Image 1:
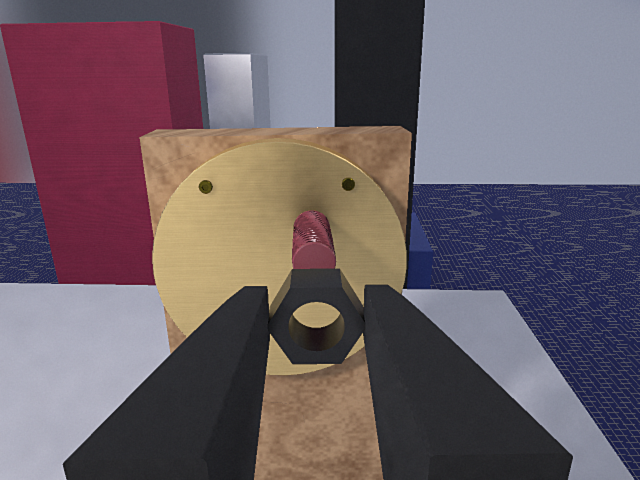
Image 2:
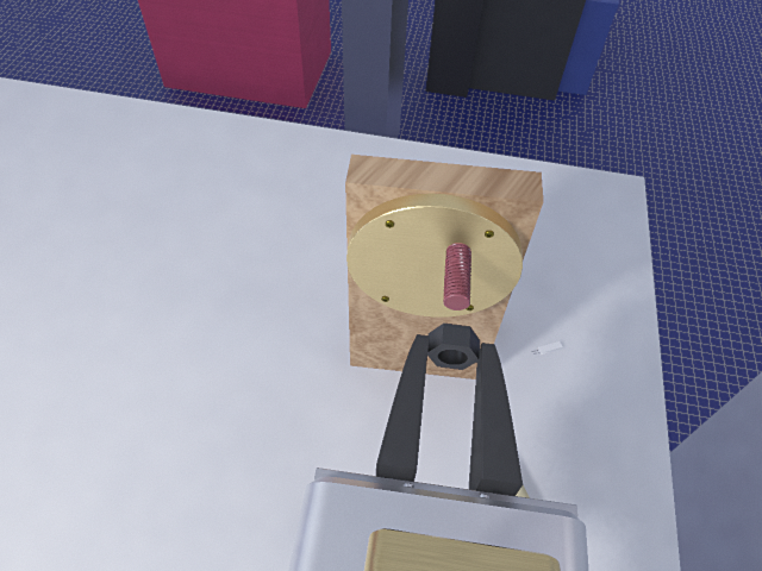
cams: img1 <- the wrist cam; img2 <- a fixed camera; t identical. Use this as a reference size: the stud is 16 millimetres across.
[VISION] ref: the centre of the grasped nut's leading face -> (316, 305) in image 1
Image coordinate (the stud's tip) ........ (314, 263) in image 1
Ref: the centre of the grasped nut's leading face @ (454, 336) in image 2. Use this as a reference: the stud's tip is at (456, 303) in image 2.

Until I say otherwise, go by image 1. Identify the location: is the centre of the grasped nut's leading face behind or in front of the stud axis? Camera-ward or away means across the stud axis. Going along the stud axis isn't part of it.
behind
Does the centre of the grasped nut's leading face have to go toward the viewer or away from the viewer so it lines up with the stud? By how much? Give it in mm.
6.7 mm toward
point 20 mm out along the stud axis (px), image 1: (316, 288)
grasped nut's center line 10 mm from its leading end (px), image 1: (316, 320)
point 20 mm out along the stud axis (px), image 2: (455, 332)
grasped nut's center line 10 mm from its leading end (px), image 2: (453, 351)
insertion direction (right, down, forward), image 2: [0.11, -0.80, 0.59]
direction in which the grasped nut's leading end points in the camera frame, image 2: [0.13, -0.79, 0.59]
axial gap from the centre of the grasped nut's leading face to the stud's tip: 18.2 mm
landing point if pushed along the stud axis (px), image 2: (455, 309)
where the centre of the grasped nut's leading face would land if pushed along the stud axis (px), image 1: (314, 280)
